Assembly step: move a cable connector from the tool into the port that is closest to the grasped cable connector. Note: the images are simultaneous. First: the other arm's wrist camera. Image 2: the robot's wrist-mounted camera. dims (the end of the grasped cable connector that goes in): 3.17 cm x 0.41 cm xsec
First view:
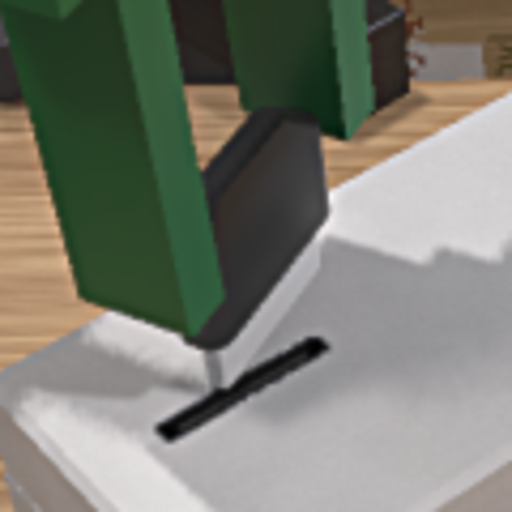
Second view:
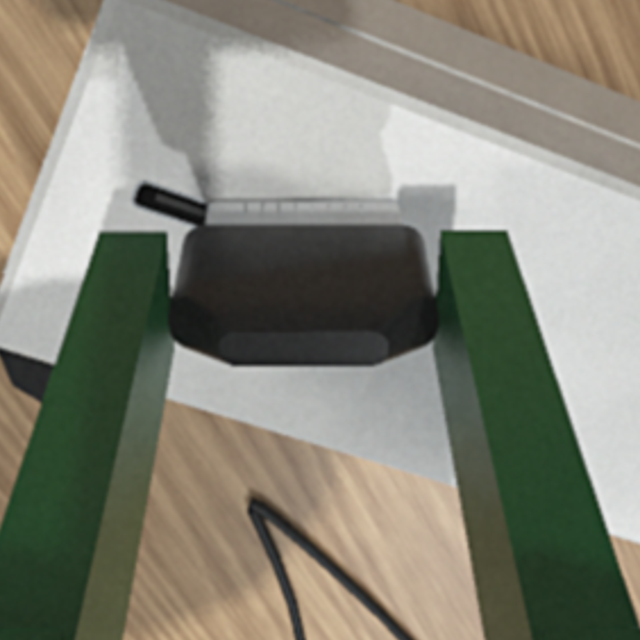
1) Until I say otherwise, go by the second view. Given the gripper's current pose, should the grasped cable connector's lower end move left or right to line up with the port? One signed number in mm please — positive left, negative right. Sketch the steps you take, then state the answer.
Leading end at (303, 212), port at (227, 223)
Gap along the axis ≈ 2.3 mm
Pushed straight in, it lands at (303, 205)
Its miss has a component of 76.5 px right
Scale that way ≈ 5.95 px/mm
Offset = 76.5 / 5.95 = 12.9 mm
Final answer: 12.9
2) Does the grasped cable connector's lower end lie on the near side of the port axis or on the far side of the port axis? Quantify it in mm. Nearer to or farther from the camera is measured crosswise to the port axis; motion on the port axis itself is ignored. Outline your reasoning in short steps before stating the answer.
The second view: leading end at (303, 212), port at (227, 223)
The first view: leading end at (266, 322), port at (243, 387)
Let g be the gap along the axis, d the offset away from the second view's camera, and s the offset to the right in the second view
s ≈ 12.9 mm
In the second view it looks -2.3 mm out along the axis: 0.49 g + 0.87 d - 0.06 s = -2.3
In the first view it looks 10.1 mm out along the axis: 0.71 g - 0.43 d + 0.56 s = 10.1
Solving: g = 2.2 mm, d = -3.0 mm
Final answer: Near side, 3.0 mm
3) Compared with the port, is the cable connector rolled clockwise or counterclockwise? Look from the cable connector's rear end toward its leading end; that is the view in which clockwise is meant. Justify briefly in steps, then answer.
Across its leading end, its midline runs from (208, 212) to (399, 212)
Matched to the port, that would run from (214, 178) to (390, 244)
So it's rolled about 23° counterclockwise
Final answer: Counterclockwise
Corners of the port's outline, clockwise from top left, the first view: (153, 428), (314, 334), (331, 348), (169, 443)
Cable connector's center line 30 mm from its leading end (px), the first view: (243, 188)
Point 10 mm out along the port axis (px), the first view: (236, 343)
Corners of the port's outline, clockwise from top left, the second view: (141, 180), (319, 243), (309, 264), (131, 203)
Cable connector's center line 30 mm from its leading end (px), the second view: (303, 317)
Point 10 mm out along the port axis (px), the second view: (226, 254)
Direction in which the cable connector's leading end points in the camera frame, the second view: [-0.01, -0.44, 0.90]
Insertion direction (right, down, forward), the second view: [-0.06, -0.43, 0.90]
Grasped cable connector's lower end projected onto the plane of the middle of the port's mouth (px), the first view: (267, 331)
